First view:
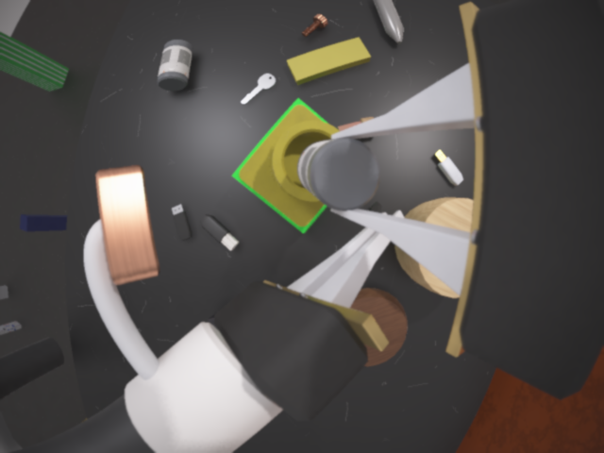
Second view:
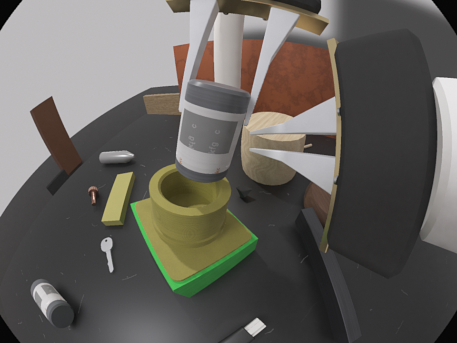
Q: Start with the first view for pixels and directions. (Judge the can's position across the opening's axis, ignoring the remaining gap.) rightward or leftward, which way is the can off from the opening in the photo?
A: rightward
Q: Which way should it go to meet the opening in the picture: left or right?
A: Left
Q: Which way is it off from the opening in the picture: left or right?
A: Right
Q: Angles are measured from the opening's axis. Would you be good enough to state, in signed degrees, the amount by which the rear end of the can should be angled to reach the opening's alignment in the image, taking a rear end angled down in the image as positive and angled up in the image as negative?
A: -4°
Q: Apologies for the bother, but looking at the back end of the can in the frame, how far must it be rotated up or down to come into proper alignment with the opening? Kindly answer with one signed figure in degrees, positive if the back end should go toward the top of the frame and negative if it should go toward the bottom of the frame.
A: +4°
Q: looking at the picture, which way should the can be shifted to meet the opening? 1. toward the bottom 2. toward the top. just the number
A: 2
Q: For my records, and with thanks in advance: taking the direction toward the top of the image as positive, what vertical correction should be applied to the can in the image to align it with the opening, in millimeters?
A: +6.2 mm
